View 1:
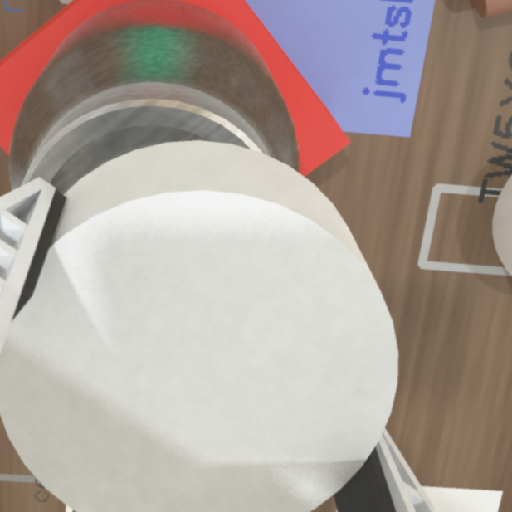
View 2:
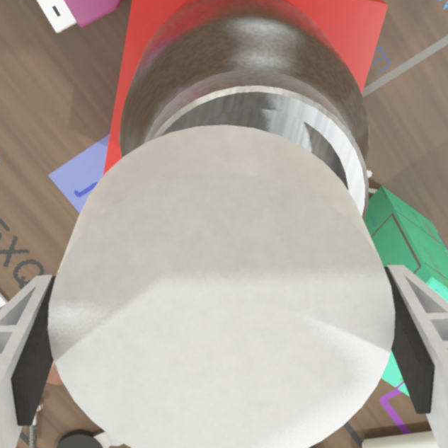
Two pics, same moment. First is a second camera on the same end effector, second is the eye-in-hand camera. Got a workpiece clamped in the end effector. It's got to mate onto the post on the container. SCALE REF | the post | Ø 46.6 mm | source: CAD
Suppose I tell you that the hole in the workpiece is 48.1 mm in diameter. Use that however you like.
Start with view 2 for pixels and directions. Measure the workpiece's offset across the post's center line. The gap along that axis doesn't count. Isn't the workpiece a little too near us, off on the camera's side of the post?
No
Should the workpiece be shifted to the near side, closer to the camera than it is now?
Yes
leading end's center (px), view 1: [193, 304]
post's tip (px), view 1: [151, 234]
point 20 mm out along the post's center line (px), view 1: [149, 285]
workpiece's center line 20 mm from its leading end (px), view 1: [197, 376]
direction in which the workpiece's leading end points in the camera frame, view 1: [-0.03, -0.34, 0.94]
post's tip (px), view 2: [252, 201]
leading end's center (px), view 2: [220, 264]
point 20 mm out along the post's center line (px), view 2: [258, 248]
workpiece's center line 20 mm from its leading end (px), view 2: [221, 330]
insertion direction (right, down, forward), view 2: [-0.02, -0.38, 0.92]
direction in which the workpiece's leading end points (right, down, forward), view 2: [-0.02, -0.38, 0.92]
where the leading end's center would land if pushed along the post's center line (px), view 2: [218, 211]
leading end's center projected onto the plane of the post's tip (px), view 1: [190, 247]
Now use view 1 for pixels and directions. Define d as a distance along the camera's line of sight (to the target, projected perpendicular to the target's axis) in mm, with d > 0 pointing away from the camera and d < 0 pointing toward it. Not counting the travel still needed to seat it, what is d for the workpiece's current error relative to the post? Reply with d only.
2.4
